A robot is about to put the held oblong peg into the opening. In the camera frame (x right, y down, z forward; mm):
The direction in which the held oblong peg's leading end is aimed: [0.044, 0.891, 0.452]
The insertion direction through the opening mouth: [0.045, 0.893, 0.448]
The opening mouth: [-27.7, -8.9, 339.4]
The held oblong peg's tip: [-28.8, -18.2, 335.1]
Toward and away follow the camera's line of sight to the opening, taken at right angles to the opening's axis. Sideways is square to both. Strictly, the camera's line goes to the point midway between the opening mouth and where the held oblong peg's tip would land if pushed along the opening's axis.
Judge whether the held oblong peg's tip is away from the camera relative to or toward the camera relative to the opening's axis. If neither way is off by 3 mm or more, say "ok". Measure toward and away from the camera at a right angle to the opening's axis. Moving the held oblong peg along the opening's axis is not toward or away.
ok
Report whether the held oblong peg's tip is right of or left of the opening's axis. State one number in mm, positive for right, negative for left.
-0.6
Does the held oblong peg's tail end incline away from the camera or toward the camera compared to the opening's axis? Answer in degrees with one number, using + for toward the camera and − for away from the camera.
0
